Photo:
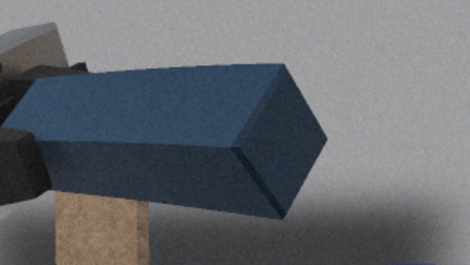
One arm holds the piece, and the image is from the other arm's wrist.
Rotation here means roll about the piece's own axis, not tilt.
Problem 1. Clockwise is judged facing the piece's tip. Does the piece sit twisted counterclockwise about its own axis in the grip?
Yes
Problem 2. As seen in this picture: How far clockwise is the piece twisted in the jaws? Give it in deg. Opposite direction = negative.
-25
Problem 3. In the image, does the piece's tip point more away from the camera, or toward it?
Toward
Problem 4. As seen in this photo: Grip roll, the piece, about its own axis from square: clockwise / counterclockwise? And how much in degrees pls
Counterclockwise, 25°
